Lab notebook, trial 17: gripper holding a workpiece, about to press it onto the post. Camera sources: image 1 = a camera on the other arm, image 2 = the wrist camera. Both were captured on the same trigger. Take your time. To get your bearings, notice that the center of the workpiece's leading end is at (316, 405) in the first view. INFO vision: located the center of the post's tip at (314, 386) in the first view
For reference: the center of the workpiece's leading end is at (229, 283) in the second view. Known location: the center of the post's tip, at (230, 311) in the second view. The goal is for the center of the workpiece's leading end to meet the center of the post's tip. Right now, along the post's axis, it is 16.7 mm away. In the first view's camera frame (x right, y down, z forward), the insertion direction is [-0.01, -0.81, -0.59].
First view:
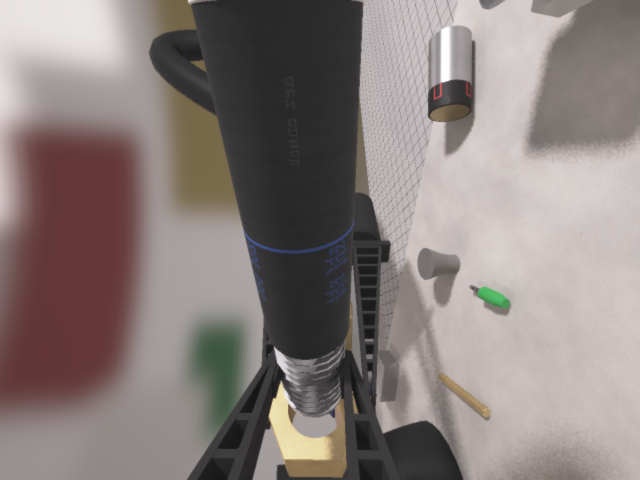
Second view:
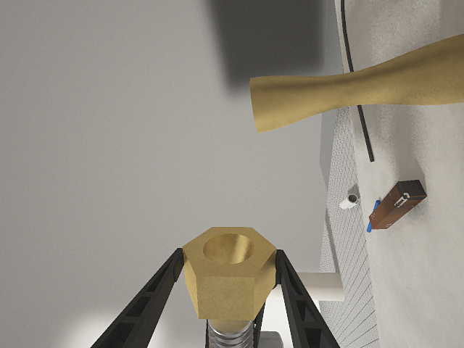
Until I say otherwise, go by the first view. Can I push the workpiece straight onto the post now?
Yes. It's lined up and straight, so push it straight on.
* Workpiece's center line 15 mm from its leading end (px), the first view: (317, 420)
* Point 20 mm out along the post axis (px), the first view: (316, 408)
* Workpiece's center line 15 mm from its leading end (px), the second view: (229, 257)
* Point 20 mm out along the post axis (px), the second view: (229, 278)
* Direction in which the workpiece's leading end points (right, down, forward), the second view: [0.01, 0.97, 0.23]
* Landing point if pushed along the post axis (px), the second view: (230, 311)
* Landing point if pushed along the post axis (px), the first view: (314, 386)
